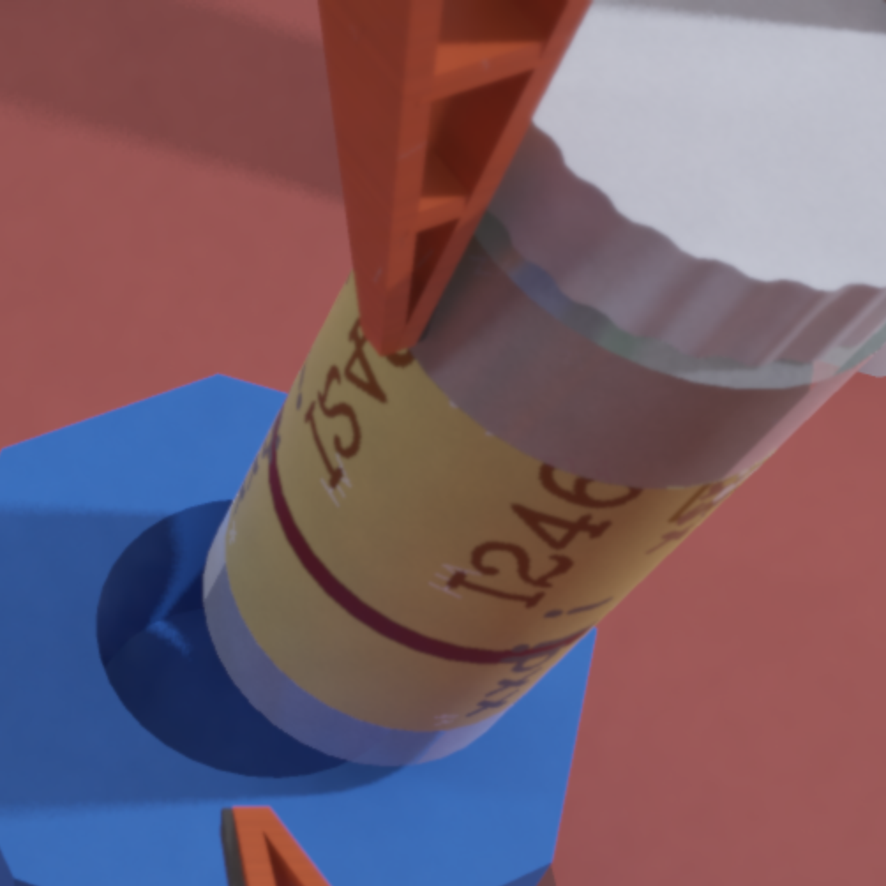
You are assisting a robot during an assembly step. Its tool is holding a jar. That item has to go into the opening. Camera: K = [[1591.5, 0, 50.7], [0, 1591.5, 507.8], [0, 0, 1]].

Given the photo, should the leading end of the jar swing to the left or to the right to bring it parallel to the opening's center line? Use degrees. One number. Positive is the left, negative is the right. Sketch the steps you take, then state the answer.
Leading end at (359, 615)
50 mm back along its center line: (480, 451)
If it were straight, that would be at (424, 419)
The difference has a component of 61.7 px to the right
At about 7.55 px/mm, that's 61.7 / 7.55 = 8.2 mm
Its back end leans asin(8.2 / 50) = 9° that way, so its leading end points to the left
=> -9
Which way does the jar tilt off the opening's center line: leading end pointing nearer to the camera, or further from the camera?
further
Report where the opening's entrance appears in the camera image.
(258, 629)
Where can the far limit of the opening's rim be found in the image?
(296, 506)
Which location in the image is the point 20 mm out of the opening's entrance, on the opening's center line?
(274, 563)
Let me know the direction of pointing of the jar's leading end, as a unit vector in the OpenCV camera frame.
[-0.16, 0.50, 0.85]
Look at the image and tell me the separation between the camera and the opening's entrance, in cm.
27.3 cm
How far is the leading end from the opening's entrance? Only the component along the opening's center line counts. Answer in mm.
12.1 mm
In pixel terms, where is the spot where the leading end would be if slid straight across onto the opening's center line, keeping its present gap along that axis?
(268, 590)
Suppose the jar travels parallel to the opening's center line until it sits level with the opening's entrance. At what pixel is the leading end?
(346, 654)
